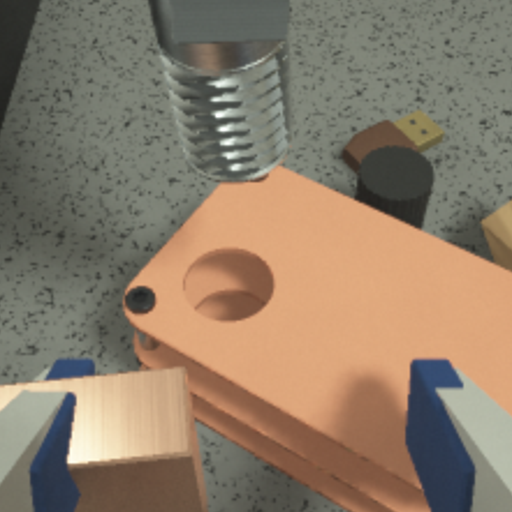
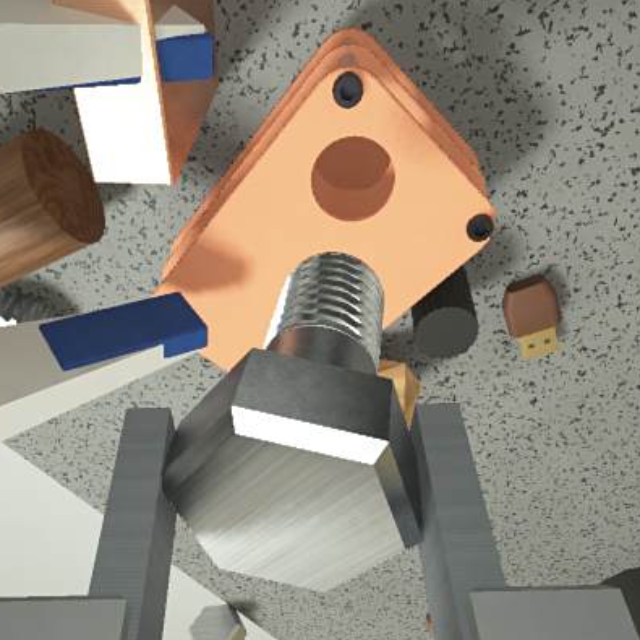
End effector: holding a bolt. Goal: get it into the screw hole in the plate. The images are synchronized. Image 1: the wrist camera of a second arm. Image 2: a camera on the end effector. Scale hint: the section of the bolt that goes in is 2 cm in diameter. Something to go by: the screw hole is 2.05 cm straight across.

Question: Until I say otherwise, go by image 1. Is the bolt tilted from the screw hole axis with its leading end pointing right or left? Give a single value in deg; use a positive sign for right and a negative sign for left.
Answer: 3
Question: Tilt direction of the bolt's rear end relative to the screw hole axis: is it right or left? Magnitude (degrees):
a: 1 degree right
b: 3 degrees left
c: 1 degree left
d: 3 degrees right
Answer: b
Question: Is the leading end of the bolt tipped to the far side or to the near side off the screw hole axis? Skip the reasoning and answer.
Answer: Far side
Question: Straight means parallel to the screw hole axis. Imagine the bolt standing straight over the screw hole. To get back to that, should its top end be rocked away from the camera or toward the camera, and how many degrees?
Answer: Away from the camera, 5 degrees.
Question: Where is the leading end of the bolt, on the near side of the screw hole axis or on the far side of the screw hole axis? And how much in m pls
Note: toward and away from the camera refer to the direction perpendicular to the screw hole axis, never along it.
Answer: Near side, 0.0032 m
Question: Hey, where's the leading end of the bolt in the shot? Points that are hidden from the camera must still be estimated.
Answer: (236, 140)
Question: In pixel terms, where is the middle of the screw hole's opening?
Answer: (228, 283)
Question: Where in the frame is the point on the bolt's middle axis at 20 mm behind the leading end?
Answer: (225, 52)
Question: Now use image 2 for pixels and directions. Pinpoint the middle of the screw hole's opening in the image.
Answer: (352, 181)
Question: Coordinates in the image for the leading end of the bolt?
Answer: (334, 297)
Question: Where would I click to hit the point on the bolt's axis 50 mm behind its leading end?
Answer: (294, 483)
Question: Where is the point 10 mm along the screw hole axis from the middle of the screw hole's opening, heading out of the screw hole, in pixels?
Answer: (352, 200)
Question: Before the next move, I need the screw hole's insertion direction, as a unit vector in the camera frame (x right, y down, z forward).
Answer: [0.06, -0.75, 0.66]
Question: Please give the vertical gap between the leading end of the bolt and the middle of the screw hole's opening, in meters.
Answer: 0.0463 m
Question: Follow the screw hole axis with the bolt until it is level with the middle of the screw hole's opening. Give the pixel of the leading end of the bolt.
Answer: (338, 191)
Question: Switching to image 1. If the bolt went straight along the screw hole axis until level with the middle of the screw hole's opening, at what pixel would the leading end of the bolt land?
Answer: (241, 294)
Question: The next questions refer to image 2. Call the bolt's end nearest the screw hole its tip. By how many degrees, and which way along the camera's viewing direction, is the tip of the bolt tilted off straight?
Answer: 4° away from the camera
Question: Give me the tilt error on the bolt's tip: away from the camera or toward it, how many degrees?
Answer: Away from the camera, 4°
